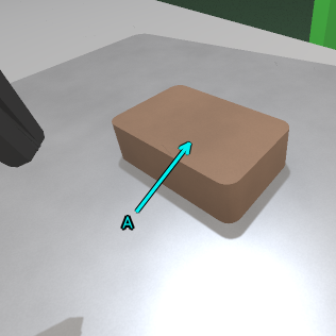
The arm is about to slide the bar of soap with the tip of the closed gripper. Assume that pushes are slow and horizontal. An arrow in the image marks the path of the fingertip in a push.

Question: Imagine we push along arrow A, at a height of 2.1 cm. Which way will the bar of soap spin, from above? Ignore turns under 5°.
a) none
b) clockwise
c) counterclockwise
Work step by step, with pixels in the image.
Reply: The push goes from [137, 210] to [189, 143].
In the image, it goes mostly up.
The center of mass is at [199, 141]. Projected to the push's height, it's at [198, 131].
The push's line passes through the center of mass.
Pushing up, through the center of mass, slides it with almost no turn.
Answer: a
